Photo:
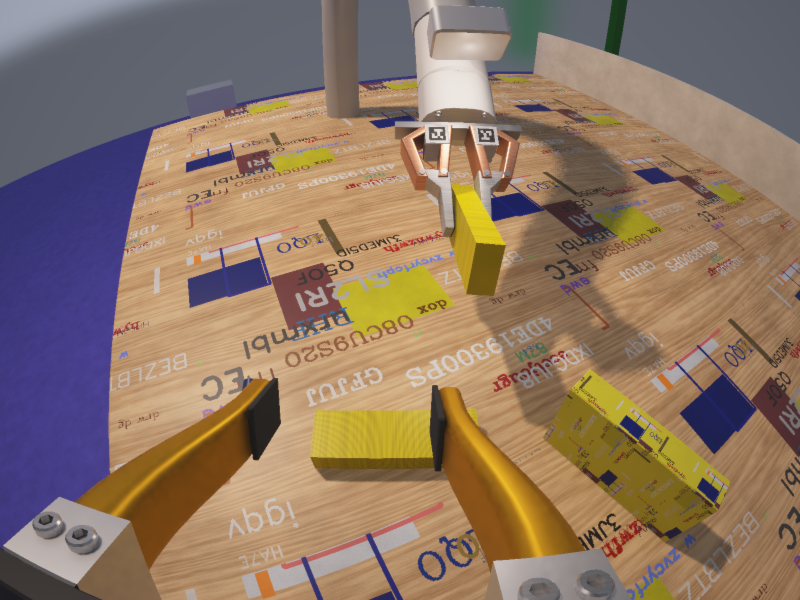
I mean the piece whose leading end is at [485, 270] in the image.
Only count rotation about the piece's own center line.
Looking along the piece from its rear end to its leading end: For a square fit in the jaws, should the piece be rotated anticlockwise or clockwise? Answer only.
Clockwise

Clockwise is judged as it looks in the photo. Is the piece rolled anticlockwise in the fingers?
No
